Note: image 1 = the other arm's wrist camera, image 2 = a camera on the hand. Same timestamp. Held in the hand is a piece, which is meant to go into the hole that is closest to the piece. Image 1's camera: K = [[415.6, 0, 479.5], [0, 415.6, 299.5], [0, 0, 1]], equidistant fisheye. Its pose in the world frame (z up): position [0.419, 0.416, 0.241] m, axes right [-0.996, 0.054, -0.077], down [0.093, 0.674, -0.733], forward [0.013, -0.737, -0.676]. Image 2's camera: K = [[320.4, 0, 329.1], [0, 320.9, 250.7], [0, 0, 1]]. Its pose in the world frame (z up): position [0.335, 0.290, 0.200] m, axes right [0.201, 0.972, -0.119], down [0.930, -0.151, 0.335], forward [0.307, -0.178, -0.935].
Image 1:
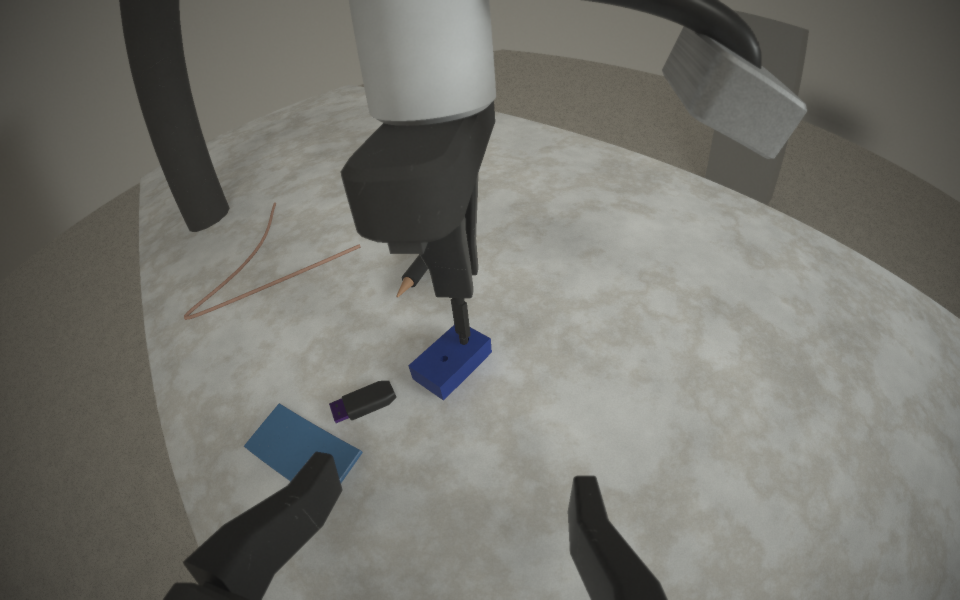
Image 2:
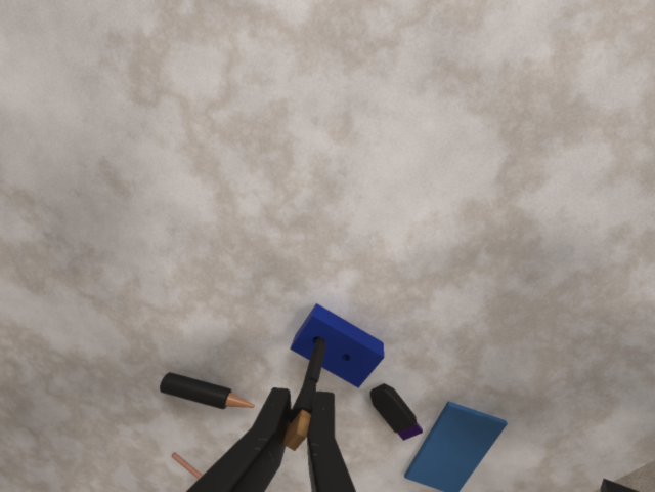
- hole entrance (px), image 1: (464, 339)
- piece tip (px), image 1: (464, 341)
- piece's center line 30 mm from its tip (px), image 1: (459, 306)
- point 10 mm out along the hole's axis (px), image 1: (462, 328)
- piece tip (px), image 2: (321, 341)
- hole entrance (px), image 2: (317, 341)
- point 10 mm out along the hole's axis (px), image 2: (314, 352)
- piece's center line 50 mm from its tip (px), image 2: (302, 413)
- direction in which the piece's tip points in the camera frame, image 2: [0.12, -0.32, 0.94]
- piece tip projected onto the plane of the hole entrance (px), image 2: (321, 341)
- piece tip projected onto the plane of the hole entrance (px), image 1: (464, 342)
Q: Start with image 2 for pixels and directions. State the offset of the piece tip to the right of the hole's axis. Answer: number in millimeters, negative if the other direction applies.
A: 1.9
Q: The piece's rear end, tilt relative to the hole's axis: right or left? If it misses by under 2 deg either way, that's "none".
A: none
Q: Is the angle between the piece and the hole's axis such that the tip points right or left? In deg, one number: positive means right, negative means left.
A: 0
